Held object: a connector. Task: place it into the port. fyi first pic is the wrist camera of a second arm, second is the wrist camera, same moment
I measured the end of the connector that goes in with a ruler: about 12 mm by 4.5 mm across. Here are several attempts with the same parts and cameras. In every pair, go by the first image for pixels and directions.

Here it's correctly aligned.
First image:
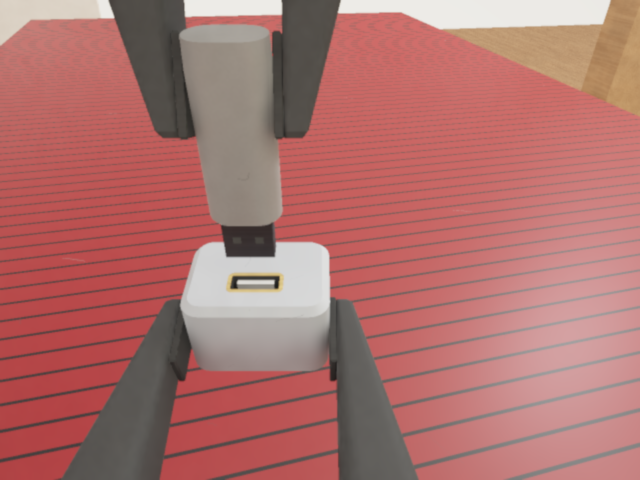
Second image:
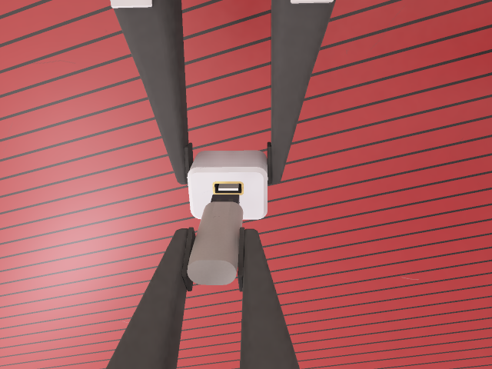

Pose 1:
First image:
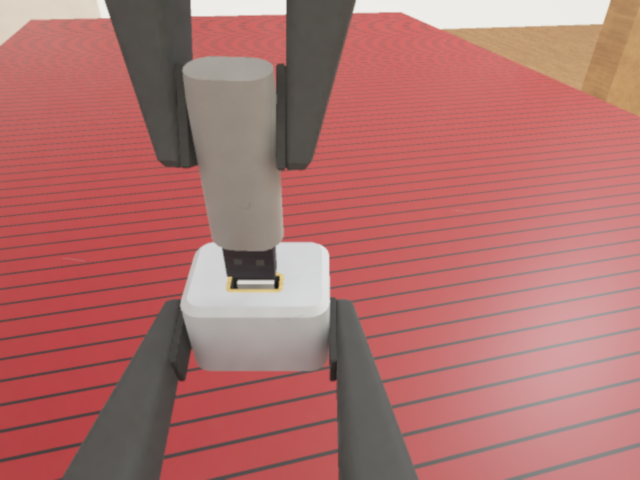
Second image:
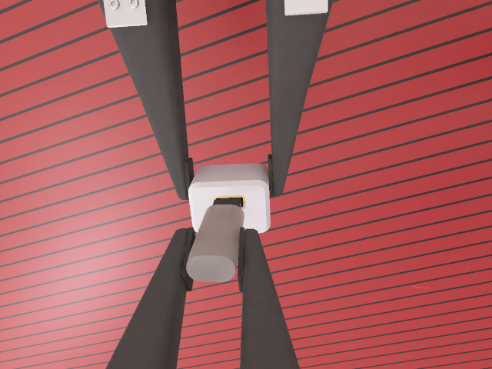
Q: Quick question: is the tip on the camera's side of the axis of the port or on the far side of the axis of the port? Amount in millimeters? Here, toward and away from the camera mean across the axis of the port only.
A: camera's side, 2.5 mm

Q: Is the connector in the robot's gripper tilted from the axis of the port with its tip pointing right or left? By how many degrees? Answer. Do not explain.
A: left, 0.3 degrees

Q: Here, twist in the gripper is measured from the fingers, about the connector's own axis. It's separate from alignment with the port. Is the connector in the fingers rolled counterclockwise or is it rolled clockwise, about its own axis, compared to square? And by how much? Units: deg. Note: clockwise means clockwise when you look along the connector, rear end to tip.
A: 0.0 degrees

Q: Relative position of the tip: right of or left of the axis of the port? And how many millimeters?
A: left, 0.4 mm

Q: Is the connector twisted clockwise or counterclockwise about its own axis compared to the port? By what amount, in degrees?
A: clockwise, 2.3 degrees
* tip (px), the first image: [252, 271]
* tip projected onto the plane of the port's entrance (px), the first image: [254, 289]
